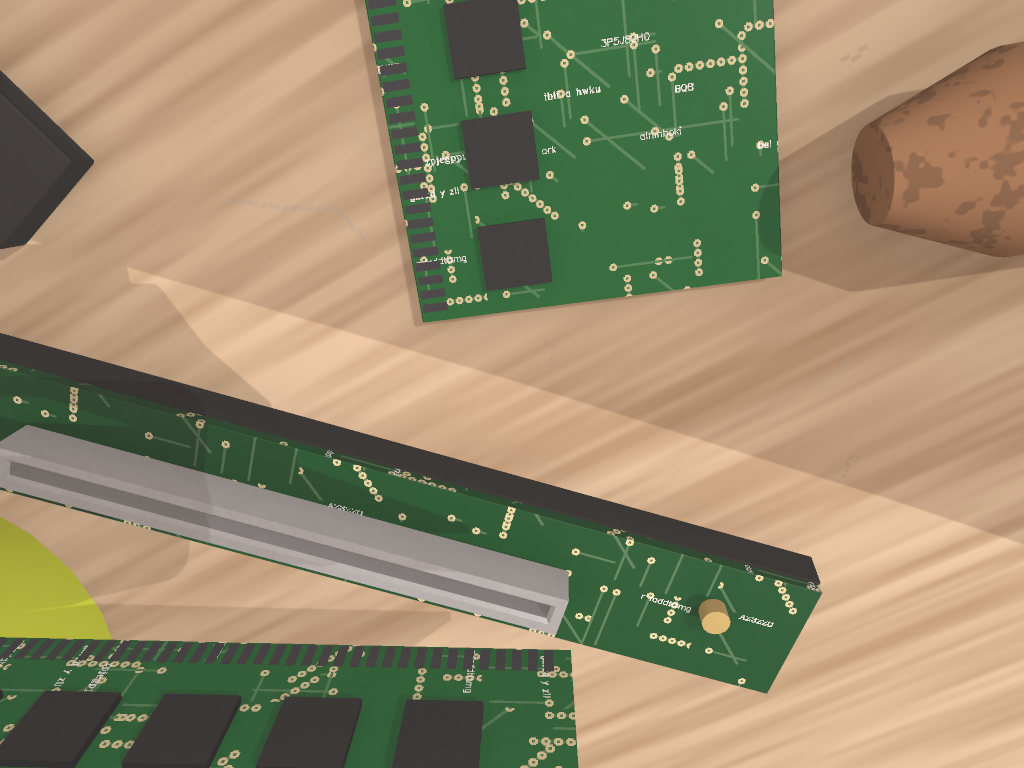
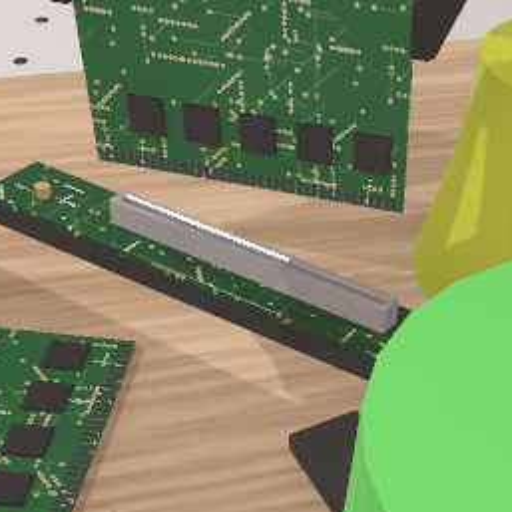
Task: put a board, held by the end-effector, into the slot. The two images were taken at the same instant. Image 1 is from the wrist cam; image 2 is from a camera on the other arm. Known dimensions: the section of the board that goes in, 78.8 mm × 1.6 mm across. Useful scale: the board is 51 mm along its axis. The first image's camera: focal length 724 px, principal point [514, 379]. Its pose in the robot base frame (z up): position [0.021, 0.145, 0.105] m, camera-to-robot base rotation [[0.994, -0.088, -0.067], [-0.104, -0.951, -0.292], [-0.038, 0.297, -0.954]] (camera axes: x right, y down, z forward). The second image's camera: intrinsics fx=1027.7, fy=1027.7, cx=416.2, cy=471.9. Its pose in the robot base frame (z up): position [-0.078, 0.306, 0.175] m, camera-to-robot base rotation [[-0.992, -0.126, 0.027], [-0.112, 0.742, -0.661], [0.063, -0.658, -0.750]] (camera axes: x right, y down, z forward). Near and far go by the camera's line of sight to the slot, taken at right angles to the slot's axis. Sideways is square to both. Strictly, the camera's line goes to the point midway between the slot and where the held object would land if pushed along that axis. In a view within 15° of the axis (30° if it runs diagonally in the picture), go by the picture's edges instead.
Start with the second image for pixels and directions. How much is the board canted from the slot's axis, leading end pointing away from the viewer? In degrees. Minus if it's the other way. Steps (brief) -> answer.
If it were straight, the board would be seen about 61° from end-on
It's seen about 60° from end-on
Its back end leans 61 - 60 = 1° toward the viewer, so its leading end points away from the viewer
So: 1
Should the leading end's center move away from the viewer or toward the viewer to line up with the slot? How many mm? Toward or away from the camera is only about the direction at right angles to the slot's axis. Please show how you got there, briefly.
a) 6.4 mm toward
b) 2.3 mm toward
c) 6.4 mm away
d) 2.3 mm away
The second image: leading end at [249, 185], slot at [248, 247]
The first image: leading end at [264, 647], slot at [282, 543]
Let g be the gap along the axis, d the offset away from the second image's camera, and s the offset to the right in the second image
s ≈ 0.3 mm
In the second image it looks 15.1 mm out along the axis: 0.84 g + 0.54 d = 15.1
In the first image it looks 4.9 mm across the axis (right is positive): 0.79 d - 0.62 s = 4.9
Solving: g = 13.8 mm, d = 6.4 mm
So: a
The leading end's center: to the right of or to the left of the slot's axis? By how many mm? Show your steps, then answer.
Leading end at [249, 185], slot at [248, 247]
Gap along the axis ≈ 13.8 mm
Pushed straight in, it lands at [249, 233]
Its miss has a component of 1.2 px to the right
Scale that way ≈ 3.95 px/mm
Offset = 1.2 / 3.95 = 0.3 mm
So: Right, 0.3 mm
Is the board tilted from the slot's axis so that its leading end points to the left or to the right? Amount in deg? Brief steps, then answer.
Leading end at [249, 185]
30 mm back along its center line: [242, 66]
If it were straight, that would be at [247, 66]
The difference has a component of 5.0 px to the left
At about 4.43 px/mm, that's 5.0 / 4.43 = 1.1 mm
Its back end leans asin(1.1 / 30) = 2° that way, so its leading end points to the right
So: Right, 2 deg
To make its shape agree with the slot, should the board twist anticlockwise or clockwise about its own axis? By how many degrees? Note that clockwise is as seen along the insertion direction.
Clockwise, 15 deg
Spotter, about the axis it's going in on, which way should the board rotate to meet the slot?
Clockwise
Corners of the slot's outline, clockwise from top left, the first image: [15, 464], [543, 606], [539, 618], [14, 478]
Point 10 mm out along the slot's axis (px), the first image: [255, 587]
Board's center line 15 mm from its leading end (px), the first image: [216, 742]
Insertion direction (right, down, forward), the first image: [0.06, -0.37, 0.93]
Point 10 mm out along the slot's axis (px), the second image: [248, 212]
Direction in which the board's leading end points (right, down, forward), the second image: [-0.06, 0.70, 0.71]
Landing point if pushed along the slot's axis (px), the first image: [300, 579]
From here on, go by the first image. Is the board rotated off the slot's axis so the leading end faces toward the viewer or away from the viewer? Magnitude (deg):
Away, 2 deg
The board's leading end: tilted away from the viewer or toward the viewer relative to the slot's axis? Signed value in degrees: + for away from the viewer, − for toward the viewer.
2
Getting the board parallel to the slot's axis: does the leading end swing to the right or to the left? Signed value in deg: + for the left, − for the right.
-1
